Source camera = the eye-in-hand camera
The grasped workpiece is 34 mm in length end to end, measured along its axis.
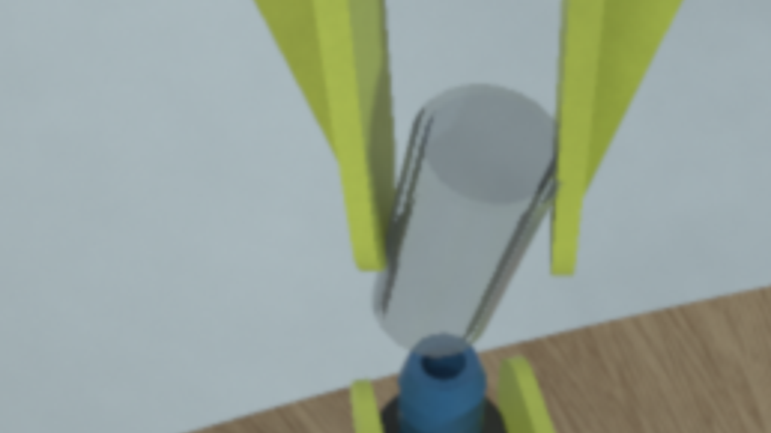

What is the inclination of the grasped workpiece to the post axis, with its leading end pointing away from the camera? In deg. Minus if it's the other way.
14
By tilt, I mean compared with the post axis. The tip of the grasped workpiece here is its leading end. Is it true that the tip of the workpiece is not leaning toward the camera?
Yes
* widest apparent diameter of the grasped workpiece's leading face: 121 px
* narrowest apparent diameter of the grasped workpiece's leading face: 107 px
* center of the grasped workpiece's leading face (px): [431, 301]
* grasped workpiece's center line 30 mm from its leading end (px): [481, 169]
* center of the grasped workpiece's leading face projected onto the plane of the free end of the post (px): [430, 359]
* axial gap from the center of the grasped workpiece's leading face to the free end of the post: 12 mm
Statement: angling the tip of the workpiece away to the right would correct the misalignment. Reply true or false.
true
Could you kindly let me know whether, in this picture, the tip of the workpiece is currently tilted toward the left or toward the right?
The tip is tilted toward the left.
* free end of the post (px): [443, 361]
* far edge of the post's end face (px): [444, 333]
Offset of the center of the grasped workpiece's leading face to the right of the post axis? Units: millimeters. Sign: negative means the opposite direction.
-2
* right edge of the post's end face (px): [479, 362]
